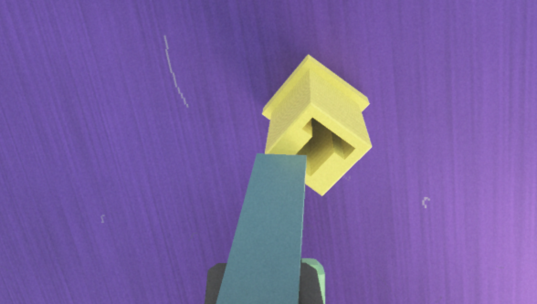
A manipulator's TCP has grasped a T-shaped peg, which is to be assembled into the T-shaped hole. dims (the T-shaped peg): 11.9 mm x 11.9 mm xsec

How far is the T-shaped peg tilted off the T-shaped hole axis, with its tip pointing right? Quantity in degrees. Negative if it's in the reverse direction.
2
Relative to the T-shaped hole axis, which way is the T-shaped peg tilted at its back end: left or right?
left
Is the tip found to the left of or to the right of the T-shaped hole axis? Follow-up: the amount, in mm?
left, 8 mm
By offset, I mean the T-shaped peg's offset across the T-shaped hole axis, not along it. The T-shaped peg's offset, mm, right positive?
-8 mm
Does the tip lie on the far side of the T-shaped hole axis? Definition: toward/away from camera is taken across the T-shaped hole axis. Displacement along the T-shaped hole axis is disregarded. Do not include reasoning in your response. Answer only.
yes
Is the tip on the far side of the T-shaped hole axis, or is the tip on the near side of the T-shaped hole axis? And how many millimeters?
far side, 7 mm
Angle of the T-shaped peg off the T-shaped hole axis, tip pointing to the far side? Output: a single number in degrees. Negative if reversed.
-1
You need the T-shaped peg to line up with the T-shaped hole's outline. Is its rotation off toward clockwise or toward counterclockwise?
It's off toward counterclockwise.
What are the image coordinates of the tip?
[281, 175]
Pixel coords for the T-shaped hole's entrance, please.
[316, 151]
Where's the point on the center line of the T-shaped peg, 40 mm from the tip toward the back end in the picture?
[263, 298]
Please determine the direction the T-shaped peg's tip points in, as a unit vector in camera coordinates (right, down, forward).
[0.24, -0.35, 0.90]
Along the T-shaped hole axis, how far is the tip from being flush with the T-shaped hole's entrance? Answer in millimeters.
1 mm
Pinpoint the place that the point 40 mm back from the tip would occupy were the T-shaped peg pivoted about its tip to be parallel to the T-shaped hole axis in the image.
[271, 297]
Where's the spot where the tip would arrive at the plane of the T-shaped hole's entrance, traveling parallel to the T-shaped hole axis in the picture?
[281, 174]
